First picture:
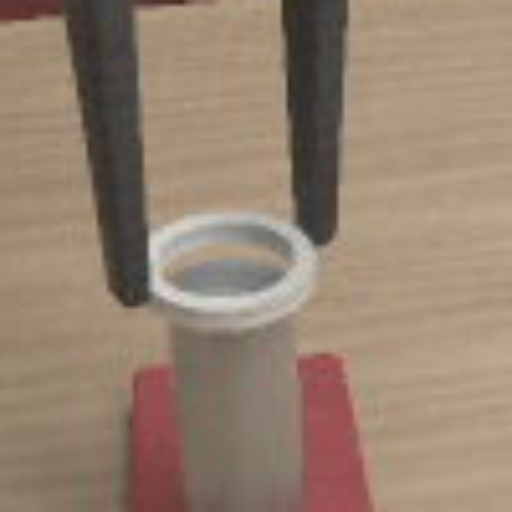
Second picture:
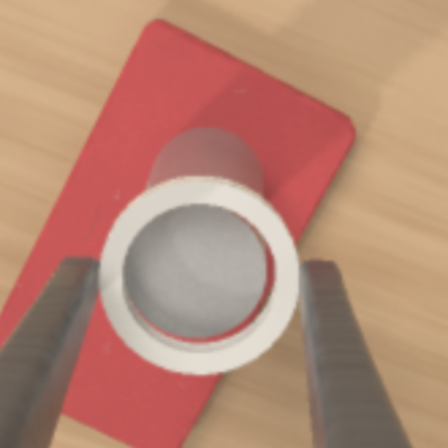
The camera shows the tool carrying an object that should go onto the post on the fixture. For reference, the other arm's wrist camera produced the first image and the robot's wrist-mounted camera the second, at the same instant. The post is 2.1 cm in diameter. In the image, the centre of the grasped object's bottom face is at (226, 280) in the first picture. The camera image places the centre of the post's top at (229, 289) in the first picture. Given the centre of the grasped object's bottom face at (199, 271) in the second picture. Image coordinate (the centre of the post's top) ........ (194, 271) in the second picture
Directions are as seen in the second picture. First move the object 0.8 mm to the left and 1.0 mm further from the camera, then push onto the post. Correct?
Not yet. Tilt the object's rear end 3 deg further from the camera, pivoting on its leading end. Then make that move, and push it straight on.
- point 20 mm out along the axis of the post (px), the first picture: (223, 177)
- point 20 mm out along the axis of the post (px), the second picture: (186, 322)
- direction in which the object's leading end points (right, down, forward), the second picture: [-0.01, -0.21, 0.98]
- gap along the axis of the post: 2.4 mm
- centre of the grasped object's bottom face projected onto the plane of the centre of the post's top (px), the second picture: (200, 265)
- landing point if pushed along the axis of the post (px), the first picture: (227, 293)
